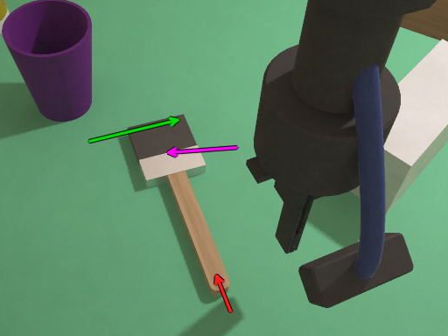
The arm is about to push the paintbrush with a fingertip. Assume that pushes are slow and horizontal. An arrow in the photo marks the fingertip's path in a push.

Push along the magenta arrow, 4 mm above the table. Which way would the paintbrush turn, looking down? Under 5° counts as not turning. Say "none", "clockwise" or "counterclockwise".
counterclockwise
